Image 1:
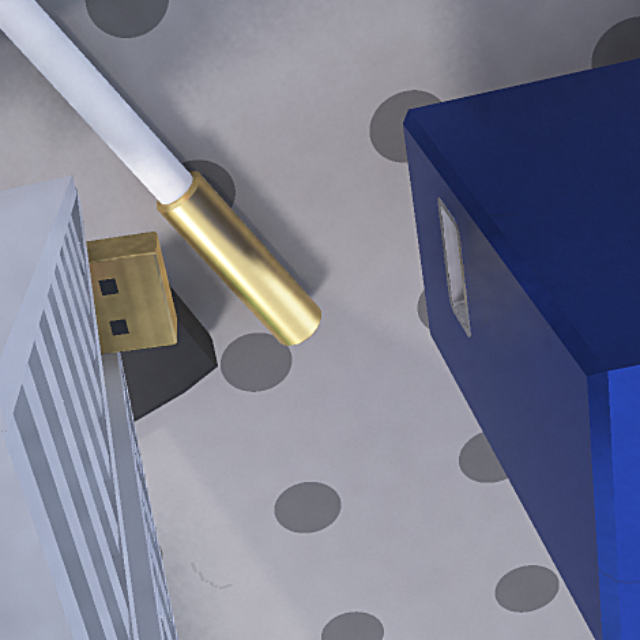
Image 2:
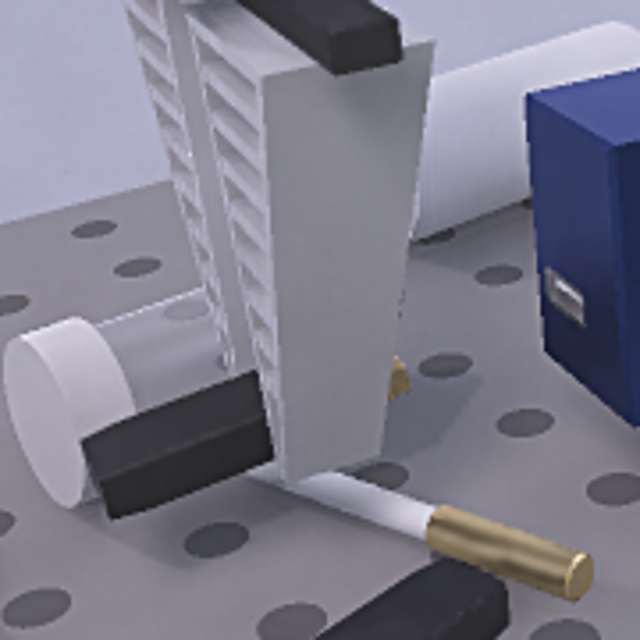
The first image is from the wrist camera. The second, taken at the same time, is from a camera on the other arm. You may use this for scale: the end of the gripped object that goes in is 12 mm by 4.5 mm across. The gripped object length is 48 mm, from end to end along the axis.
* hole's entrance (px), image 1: (454, 267)
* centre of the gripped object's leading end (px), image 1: (167, 287)
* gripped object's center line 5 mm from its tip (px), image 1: (121, 294)
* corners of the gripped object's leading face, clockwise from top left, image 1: (156, 229), (177, 320), (177, 345), (155, 252)
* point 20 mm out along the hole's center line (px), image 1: (262, 307)
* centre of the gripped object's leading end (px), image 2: (394, 363)
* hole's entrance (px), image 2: (565, 297)
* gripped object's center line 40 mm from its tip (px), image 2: (147, 459)
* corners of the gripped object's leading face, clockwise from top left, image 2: (378, 336), (405, 365), (411, 390), (384, 360)
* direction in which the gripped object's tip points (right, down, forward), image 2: [0.87, -0.30, 0.39]
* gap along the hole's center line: 29.3 mm
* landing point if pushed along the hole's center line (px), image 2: (561, 315)
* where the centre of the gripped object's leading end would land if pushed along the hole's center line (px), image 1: (439, 230)
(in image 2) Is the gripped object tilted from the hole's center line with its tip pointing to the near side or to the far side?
near side
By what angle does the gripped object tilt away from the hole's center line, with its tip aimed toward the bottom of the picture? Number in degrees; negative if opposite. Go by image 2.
-5
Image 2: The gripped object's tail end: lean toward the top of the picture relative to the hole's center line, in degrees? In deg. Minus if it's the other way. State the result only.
-5
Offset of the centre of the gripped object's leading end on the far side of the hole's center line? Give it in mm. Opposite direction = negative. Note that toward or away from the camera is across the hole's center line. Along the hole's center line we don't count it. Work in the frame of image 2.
3.8
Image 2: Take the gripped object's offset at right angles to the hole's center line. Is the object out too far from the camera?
Yes
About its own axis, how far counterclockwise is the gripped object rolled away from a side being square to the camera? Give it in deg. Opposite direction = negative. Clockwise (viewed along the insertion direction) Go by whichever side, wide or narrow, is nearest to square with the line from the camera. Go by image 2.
-30
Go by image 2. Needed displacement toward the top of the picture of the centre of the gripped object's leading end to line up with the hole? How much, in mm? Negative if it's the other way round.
2.7
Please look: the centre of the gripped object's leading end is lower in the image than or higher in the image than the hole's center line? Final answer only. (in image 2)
lower
